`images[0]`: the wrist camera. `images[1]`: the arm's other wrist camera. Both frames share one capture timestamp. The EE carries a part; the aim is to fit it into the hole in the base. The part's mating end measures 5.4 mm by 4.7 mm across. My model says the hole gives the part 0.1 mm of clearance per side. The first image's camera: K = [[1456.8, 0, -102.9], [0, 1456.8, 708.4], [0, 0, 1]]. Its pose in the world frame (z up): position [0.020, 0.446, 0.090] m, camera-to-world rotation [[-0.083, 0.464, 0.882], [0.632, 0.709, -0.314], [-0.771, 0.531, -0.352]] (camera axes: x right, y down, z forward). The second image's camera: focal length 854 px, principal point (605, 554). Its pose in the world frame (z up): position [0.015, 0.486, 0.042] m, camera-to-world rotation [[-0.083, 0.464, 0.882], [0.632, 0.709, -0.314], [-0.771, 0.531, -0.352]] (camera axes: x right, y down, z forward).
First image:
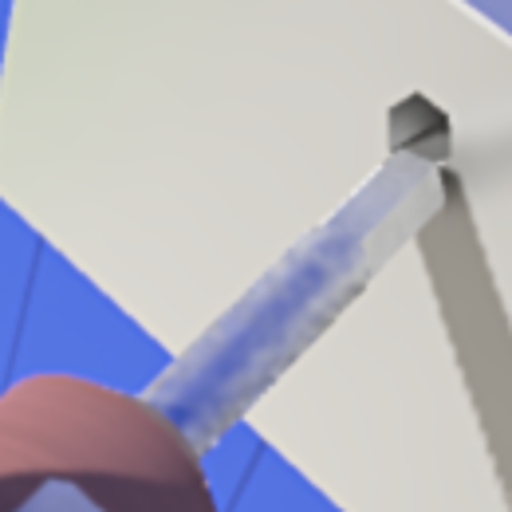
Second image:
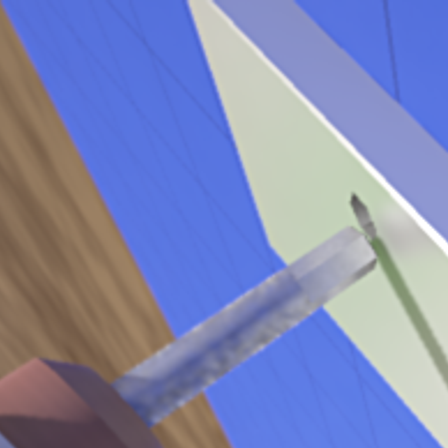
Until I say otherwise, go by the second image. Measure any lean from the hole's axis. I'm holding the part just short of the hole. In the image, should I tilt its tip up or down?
Down
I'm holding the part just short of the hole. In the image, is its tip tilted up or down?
Up
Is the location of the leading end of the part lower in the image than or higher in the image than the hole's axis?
Lower
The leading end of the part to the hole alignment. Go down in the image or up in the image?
Up
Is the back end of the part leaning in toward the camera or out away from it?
toward
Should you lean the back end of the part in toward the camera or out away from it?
away
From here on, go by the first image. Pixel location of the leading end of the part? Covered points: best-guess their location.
(412, 183)
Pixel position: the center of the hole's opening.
(418, 134)
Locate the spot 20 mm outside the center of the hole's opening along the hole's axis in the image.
(211, 259)
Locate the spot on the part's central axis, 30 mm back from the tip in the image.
(153, 443)
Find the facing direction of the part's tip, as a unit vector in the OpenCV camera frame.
[0.65, -0.66, 0.38]
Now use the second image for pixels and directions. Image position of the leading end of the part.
(363, 245)
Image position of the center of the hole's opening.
(363, 217)
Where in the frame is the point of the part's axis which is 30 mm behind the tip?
(141, 398)
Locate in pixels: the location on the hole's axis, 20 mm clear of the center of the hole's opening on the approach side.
(199, 290)
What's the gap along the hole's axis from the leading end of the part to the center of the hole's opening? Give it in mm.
1 mm
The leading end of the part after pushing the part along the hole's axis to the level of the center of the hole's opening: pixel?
(374, 240)
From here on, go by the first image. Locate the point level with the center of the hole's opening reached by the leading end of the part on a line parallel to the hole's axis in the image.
(426, 174)
